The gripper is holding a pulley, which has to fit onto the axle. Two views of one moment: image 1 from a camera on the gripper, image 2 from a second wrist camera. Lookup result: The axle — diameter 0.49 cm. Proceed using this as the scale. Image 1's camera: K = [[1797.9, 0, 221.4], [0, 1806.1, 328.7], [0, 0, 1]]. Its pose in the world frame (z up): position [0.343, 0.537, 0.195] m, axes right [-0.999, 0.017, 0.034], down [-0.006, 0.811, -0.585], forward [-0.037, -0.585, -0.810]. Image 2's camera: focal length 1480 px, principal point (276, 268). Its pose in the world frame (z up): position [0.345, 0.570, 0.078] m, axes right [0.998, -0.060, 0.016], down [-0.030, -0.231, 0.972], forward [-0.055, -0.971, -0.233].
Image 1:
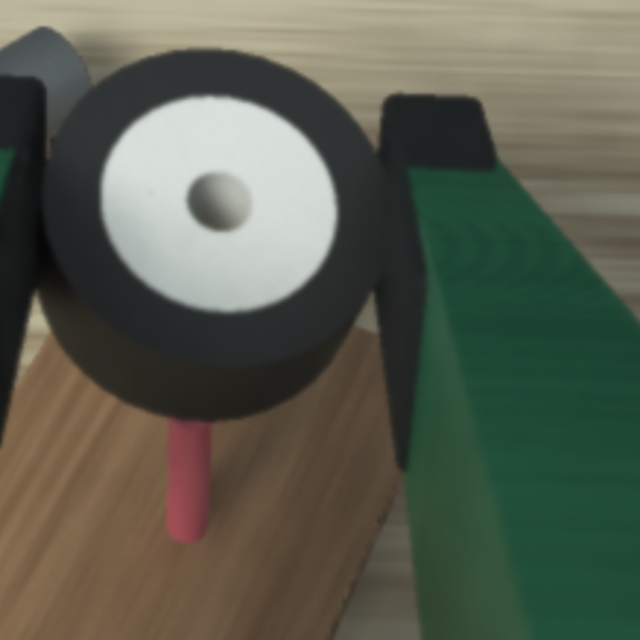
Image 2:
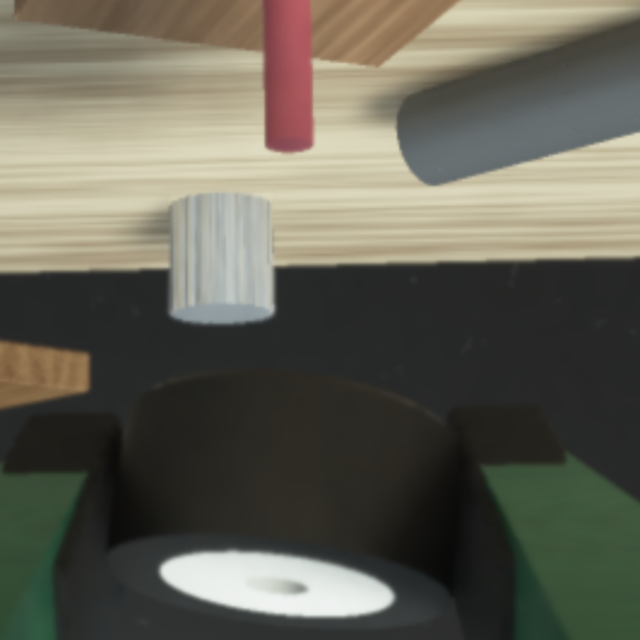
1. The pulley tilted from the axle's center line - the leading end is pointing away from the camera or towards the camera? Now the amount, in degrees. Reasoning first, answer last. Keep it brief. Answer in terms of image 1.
If it were straight, the pulley would be seen about 38° from end-on
It's seen about 26° from end-on
Its rear end leans 38 - 26 = 12° towards the camera, so its leading end points away from the camera
Answer: 12° away
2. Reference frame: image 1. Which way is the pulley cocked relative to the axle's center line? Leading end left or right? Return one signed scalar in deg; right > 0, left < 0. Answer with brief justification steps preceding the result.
Leading end at (196, 270)
10 mm back along its center line: (212, 224)
If it were straight, that would be at (199, 202)
The difference has a component of 13.7 px right
At about 11.13 px/mm, that's 13.7 / 11.13 = 1.2 mm
Its rear end leans asin(1.2 / 10) = 7° that way, so its leading end points left
Answer: -7
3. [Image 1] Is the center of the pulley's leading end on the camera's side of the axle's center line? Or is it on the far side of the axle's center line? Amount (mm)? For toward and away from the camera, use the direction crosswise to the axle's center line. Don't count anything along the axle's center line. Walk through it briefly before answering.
Image 1: leading end at (196, 270), axle at (191, 411)
Image 2: leading end at (294, 431), axle at (289, 145)
Let g be the gap along the axis, d the offset away from image 1's camera, and s the offset to the right in image 1
s ≈ 0.0 mm
In image 1 it looks 13.2 mm out along the axis: 0.55 g + 0.84 d = 13.2
In image 2 it looks 26.3 mm out along the axis: 0.95 g + 0.31 d = 26.3
Solving: g = 28.7 mm, d = -3.1 mm
Answer: 3.1 mm to the camera's side
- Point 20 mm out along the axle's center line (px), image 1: (195, 300)
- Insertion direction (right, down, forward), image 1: [-0.03, 0.58, 0.81]
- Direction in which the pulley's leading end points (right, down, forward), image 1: [-0.15, 0.39, 0.91]
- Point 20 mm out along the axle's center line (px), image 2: (293, 344)
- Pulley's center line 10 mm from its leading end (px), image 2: (282, 536)
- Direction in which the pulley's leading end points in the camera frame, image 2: [0.11, -0.89, 0.44]
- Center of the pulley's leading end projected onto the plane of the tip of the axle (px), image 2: (288, 135)
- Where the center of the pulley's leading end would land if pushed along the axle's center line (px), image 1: (190, 434)
